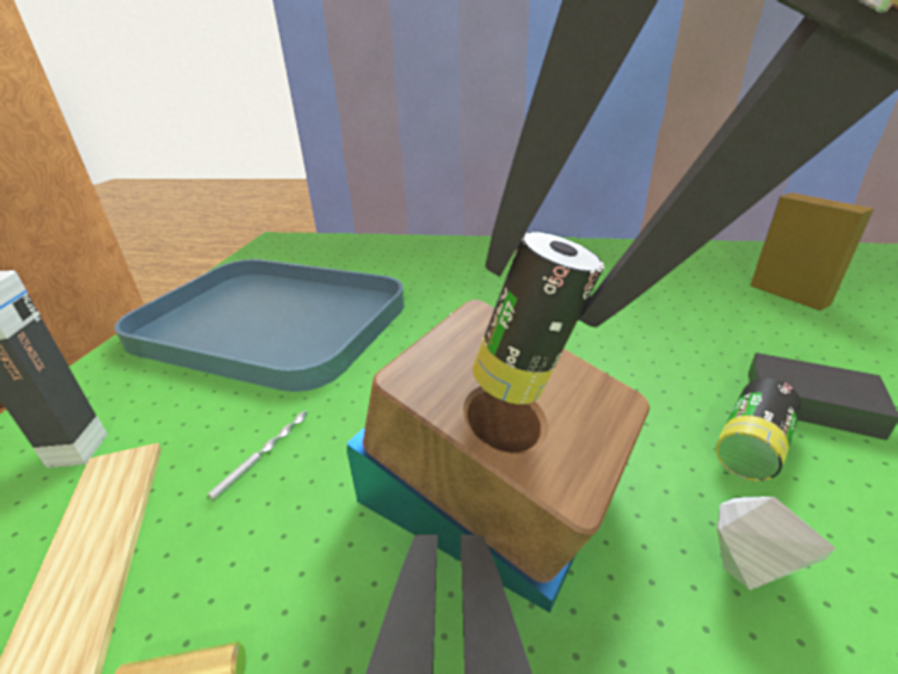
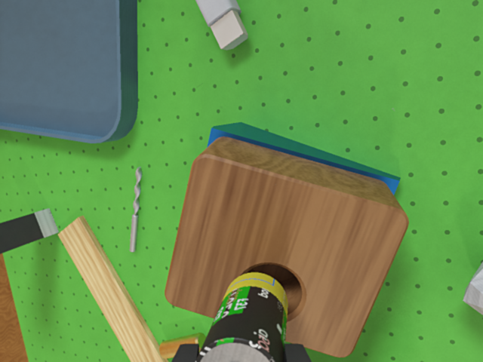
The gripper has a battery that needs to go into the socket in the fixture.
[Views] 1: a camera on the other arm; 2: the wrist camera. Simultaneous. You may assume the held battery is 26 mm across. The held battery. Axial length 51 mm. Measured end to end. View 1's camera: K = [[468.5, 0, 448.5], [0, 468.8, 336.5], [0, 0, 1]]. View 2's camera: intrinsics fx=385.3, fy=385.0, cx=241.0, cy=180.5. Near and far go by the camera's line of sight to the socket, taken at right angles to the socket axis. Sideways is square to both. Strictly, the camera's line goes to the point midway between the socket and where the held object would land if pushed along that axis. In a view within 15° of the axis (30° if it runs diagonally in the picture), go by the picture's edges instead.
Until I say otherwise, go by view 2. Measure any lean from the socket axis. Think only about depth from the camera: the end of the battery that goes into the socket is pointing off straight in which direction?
Away from the camera
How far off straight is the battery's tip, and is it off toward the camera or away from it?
9°, away from the camera
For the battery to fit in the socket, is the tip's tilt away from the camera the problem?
Yes
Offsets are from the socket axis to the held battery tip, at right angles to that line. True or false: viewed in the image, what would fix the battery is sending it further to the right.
True
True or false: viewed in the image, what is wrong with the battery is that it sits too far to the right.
False
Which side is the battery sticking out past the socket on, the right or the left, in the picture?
left
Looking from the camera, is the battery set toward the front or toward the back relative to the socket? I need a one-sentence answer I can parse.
It is set toward the front.
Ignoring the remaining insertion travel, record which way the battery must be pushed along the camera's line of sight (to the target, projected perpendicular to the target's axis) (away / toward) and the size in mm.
Away, 3.8 mm
